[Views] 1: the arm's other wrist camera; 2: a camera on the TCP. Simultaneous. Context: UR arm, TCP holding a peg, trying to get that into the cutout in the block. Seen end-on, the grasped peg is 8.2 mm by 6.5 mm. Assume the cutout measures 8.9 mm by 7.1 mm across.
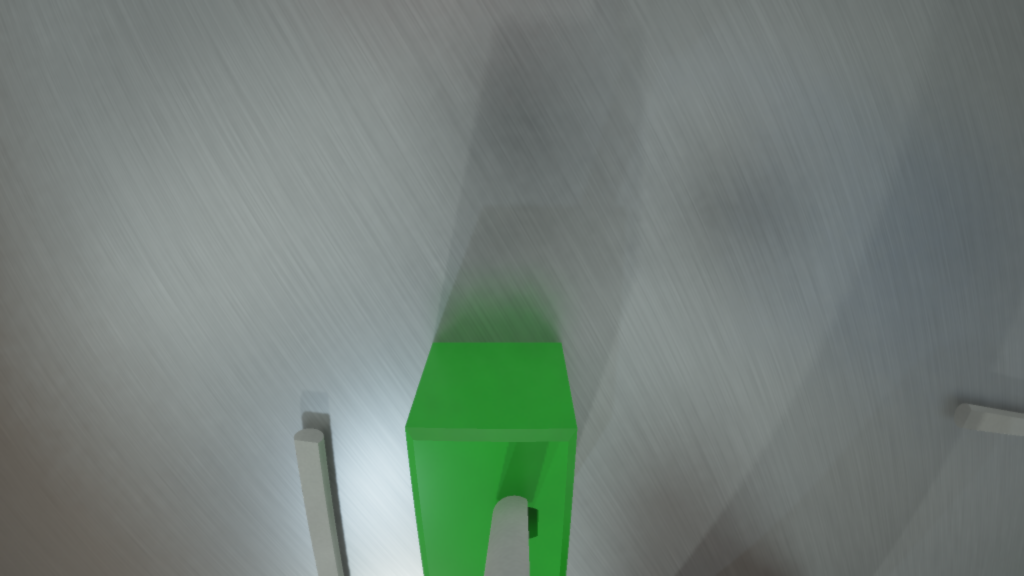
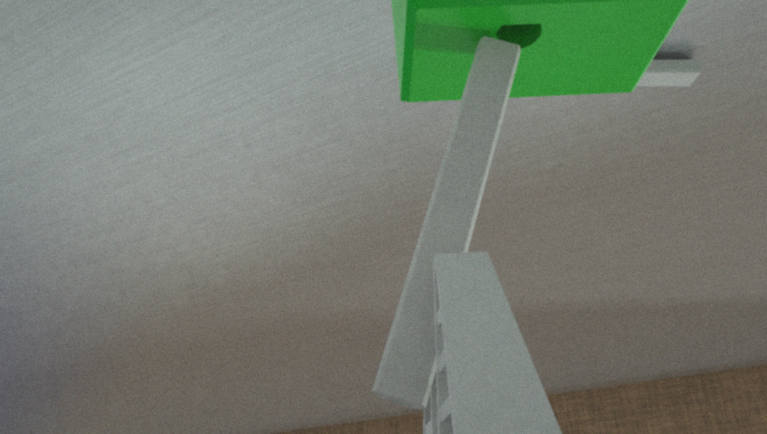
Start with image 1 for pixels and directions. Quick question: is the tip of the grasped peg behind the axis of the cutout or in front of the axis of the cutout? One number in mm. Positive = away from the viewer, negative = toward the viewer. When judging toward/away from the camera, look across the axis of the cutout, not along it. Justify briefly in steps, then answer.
Image 1: tip at [514, 515], cutout at [524, 523]
Image 2: tip at [499, 48], cutout at [518, 34]
Let g be the gap along the axis, d the offset away from image 1's camera, and s the offset to the right in image 1
s ≈ -2.0 mm
In image 1 it looks -1.6 mm out along the axis: 0.68 g + 0.74 d + 0.01 s = -1.6
In image 2 it looks -4.0 mm across the axis (right is positive): 0.95 d + 0.32 s = -4.0
Solving: g = 1.5 mm, d = -3.5 mm
Answer: -3.5
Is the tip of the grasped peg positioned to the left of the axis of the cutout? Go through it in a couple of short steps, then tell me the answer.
Tip at [514, 515], cutout at [524, 523]
Gap along the axis ≈ 1.6 mm
Pushed straight in, it lands at [514, 510]
Its miss has a component of 10.2 px to the left
Scale that way ≈ 5.15 px/mm
Offset = 10.2 / 5.15 = 2.0 mm
Answer: yes
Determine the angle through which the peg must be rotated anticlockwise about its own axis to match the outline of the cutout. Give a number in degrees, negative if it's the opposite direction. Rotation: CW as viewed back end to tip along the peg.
1
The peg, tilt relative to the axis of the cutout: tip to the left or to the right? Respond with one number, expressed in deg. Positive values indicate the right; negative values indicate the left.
0
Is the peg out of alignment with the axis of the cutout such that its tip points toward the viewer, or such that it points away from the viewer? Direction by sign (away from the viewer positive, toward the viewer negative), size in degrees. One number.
21
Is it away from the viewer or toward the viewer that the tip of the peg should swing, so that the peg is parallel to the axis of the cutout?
toward
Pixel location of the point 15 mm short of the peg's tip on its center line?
[513, 547]
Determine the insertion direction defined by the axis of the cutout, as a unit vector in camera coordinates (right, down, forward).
[0.02, -0.31, 0.95]
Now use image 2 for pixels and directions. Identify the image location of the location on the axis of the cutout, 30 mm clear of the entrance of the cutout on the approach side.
[546, 171]
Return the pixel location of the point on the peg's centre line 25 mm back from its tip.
[468, 156]
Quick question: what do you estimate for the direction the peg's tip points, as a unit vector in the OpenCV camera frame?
[0.29, -0.86, 0.41]
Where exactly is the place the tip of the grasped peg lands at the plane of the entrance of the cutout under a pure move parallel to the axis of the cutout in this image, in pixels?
[497, 42]
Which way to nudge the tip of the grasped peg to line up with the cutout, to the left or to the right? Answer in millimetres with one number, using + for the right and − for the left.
4.0
